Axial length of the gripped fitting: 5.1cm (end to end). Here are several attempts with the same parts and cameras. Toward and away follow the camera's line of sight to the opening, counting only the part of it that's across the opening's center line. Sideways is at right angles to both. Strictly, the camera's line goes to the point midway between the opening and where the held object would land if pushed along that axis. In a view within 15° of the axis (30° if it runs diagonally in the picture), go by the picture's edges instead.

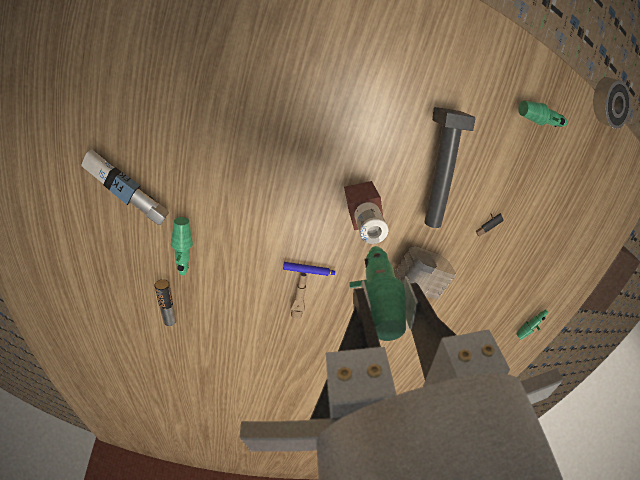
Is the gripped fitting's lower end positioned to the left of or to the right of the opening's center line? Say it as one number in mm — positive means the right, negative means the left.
-3.0
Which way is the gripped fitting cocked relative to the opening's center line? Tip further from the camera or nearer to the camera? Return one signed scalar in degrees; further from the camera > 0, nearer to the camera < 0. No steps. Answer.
2
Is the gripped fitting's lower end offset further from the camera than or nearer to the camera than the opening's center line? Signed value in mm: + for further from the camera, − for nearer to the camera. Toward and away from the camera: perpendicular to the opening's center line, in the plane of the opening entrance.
-9.6
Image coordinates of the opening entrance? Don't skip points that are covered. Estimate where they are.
(374, 232)

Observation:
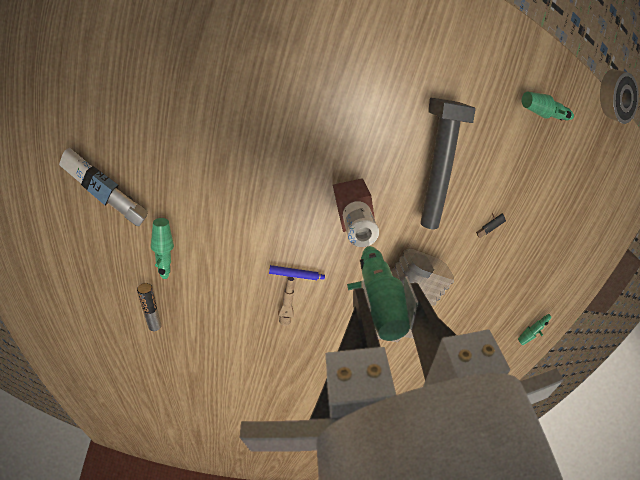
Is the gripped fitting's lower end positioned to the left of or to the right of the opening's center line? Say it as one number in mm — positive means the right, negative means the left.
0.0
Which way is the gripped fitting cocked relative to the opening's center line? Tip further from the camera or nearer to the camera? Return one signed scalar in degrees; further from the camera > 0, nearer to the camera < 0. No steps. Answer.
0
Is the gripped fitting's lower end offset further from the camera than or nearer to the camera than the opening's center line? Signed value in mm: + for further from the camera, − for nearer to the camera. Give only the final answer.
0.0
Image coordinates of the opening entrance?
(363, 234)

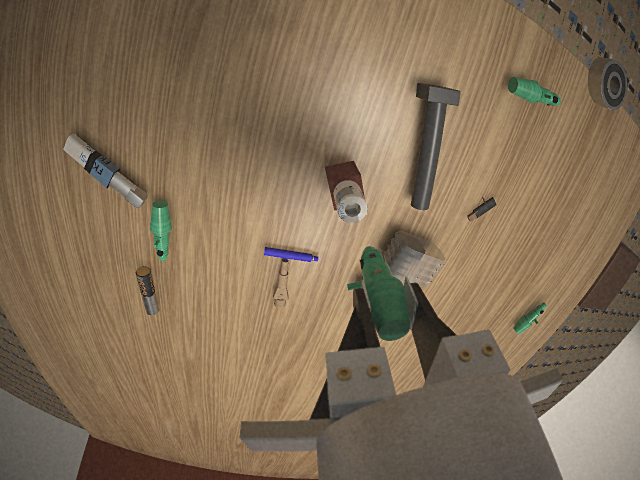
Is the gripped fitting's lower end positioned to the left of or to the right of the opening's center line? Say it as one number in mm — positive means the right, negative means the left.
1.3
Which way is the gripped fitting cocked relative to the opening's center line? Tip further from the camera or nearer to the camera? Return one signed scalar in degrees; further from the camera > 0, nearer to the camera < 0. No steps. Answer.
0
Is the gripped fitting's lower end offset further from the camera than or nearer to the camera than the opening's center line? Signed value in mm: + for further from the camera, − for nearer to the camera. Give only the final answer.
9.0
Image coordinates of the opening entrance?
(352, 209)

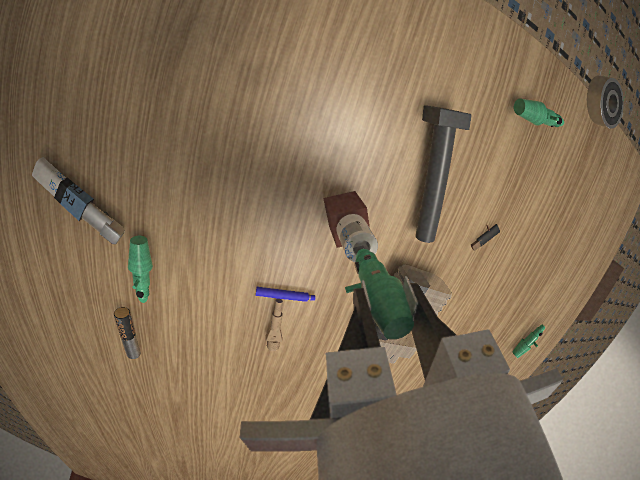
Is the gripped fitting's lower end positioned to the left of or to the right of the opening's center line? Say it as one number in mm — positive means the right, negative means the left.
-0.8
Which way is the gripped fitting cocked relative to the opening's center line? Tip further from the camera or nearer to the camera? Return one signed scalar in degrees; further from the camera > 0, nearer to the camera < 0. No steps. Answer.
-2
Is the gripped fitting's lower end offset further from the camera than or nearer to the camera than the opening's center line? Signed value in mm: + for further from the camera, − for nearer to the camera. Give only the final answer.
1.8
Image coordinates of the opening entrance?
(361, 248)
